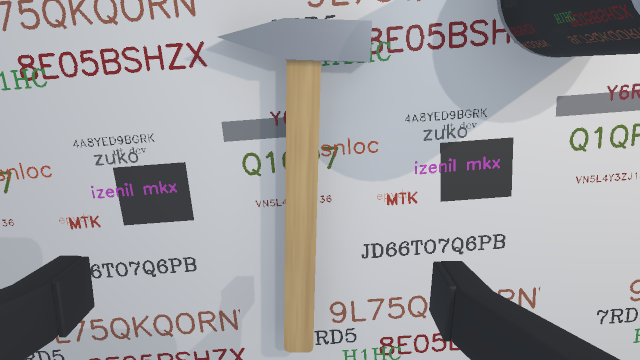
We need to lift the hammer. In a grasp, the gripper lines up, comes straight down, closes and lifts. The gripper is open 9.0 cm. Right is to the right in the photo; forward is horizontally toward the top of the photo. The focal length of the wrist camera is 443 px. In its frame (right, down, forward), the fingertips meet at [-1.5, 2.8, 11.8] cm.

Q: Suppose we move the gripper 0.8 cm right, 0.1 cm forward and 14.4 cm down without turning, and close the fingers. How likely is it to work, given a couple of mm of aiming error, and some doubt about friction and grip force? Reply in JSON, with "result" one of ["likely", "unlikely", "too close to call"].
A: {"result": "too close to call"}

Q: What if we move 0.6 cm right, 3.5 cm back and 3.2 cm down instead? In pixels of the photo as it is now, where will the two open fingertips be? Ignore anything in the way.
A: [167, 328] and [419, 331]

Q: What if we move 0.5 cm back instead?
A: [95, 299] and [429, 303]

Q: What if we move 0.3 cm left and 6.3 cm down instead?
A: [161, 208] and [384, 211]

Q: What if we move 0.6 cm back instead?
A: [95, 300] and [429, 304]
